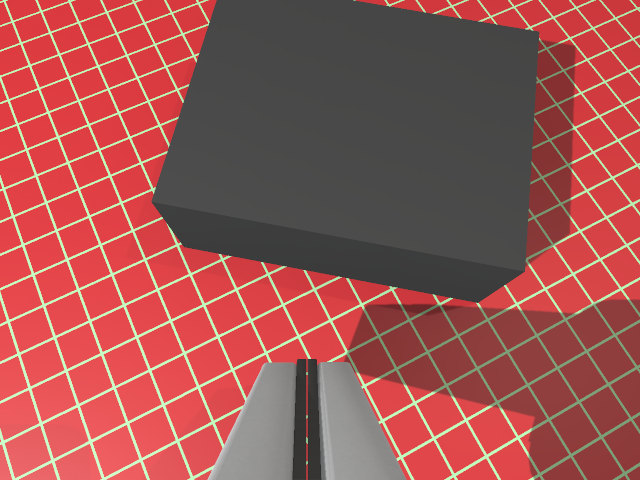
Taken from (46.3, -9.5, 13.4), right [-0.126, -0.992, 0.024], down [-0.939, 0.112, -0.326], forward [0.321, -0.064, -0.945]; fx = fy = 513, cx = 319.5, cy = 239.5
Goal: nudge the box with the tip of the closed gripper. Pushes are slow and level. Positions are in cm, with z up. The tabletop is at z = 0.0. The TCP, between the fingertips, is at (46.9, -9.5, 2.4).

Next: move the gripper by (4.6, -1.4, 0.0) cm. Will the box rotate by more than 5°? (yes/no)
no

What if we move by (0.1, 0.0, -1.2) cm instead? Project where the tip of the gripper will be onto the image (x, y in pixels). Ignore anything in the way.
(306, 385)

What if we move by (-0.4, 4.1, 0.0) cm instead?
(103, 433)

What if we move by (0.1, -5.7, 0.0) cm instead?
(568, 347)

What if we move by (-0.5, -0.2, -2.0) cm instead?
(315, 411)

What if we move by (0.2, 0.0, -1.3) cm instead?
(305, 380)
